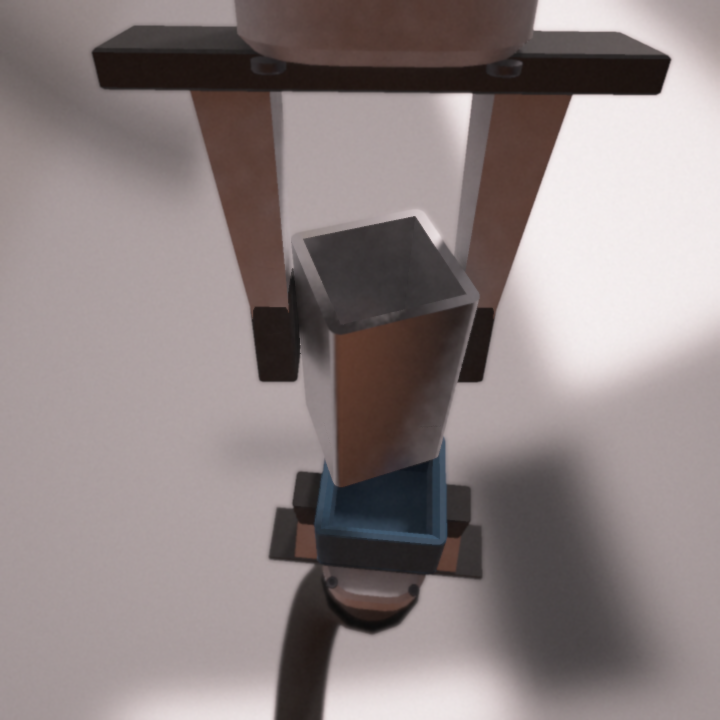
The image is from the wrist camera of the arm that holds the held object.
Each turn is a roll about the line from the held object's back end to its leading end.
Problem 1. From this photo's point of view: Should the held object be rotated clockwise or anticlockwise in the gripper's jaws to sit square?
clockwise
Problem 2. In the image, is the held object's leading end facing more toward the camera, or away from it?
away
